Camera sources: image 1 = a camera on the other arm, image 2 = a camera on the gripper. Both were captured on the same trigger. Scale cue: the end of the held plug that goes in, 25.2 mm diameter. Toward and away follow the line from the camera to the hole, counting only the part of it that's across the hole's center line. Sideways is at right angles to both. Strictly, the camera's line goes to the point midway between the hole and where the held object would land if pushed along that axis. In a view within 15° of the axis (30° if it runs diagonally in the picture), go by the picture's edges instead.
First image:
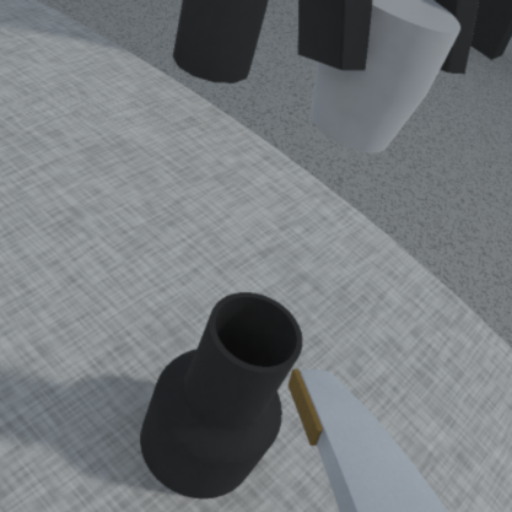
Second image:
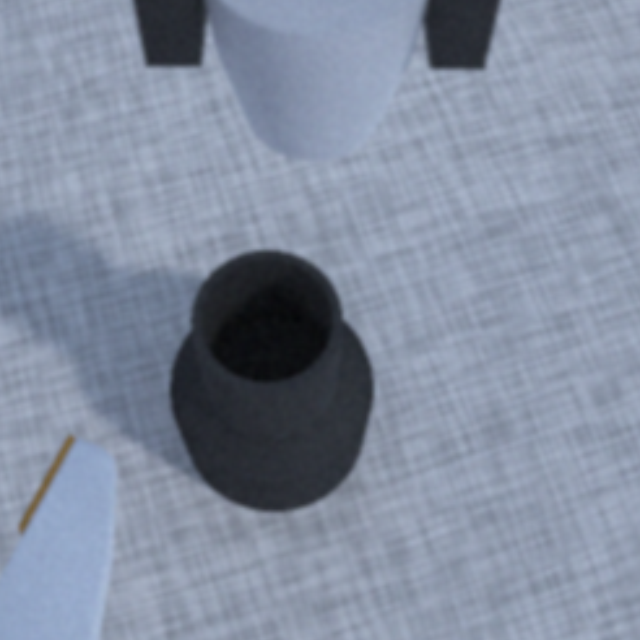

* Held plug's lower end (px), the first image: x=349, y=126
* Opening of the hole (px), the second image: x=266, y=319
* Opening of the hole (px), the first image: x=256, y=330
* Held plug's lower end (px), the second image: x=313, y=99
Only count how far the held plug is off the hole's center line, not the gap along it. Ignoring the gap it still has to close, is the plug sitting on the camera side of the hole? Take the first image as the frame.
No
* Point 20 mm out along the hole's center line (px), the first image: x=278, y=287
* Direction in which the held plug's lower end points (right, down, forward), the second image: [0.00, 0.40, 0.92]
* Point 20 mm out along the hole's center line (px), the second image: x=264, y=279
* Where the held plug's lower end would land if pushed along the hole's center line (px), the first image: x=267, y=307
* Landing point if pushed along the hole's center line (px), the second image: x=308, y=287
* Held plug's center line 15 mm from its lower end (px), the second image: x=314, y=36
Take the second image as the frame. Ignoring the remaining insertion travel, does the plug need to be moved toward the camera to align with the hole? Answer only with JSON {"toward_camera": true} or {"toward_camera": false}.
{"toward_camera": true}
